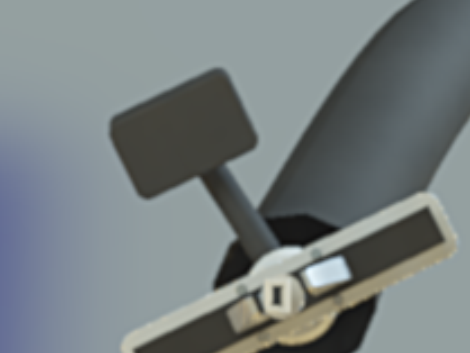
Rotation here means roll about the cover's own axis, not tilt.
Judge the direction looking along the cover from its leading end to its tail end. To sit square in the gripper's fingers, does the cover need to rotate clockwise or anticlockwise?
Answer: Anticlockwise
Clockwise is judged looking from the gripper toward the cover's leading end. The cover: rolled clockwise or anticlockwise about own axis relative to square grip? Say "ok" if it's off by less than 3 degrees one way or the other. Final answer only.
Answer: Anticlockwise
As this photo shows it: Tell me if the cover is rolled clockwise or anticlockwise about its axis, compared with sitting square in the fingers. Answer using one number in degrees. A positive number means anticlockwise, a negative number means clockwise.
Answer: -27
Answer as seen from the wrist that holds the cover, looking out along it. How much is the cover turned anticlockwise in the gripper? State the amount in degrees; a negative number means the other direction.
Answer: 27
